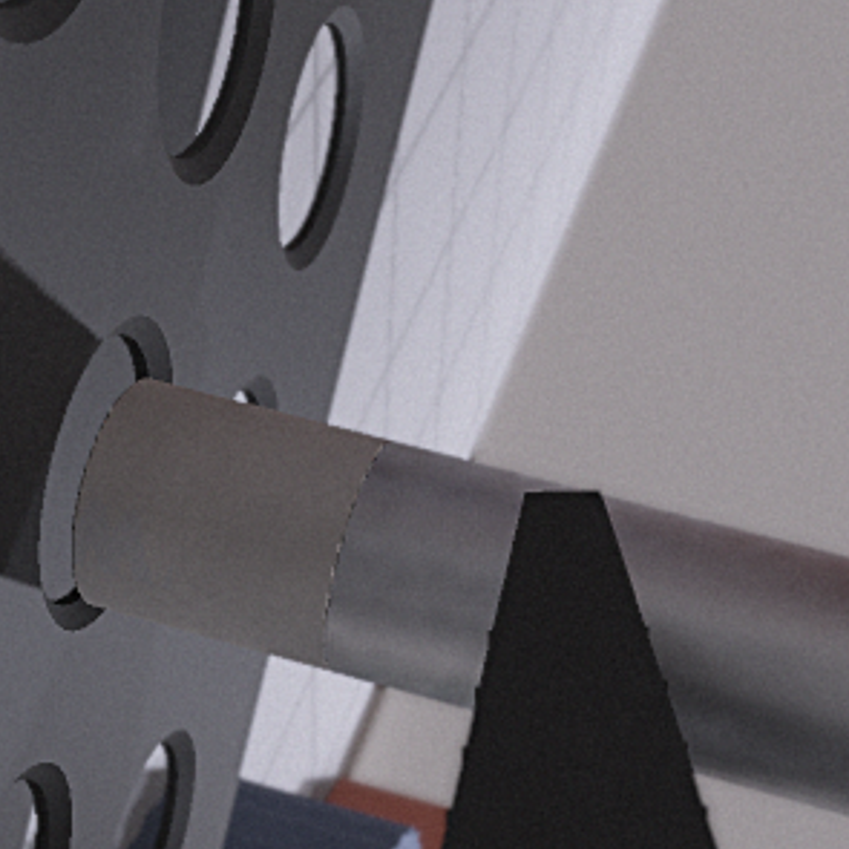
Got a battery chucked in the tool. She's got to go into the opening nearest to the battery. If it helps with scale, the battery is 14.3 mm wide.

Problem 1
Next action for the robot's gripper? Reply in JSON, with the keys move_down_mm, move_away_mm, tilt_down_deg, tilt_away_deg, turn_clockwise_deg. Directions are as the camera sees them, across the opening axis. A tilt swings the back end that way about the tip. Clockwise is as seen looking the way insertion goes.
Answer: {"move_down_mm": -0.9, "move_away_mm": -1.3, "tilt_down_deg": 0, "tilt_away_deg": 0, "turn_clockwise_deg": 0}

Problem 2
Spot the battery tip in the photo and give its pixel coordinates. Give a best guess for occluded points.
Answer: x=117, y=491

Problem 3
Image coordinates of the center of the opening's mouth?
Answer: x=111, y=475

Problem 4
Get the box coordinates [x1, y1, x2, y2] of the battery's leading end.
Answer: [66, 376, 163, 602]

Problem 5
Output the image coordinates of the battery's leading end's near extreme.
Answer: x=76, y=481

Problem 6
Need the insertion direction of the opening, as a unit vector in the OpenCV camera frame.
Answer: [-0.95, -0.25, 0.18]

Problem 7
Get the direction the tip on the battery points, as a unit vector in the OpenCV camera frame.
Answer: [-0.95, -0.26, 0.18]

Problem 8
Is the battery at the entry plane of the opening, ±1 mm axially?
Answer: yes

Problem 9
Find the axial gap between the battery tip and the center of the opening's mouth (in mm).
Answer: 0 mm

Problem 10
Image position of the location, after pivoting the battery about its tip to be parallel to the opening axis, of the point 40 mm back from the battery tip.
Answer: x=763, y=658

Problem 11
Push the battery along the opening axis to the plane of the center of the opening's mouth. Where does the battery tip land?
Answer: x=114, y=490

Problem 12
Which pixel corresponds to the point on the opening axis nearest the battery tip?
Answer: x=114, y=475
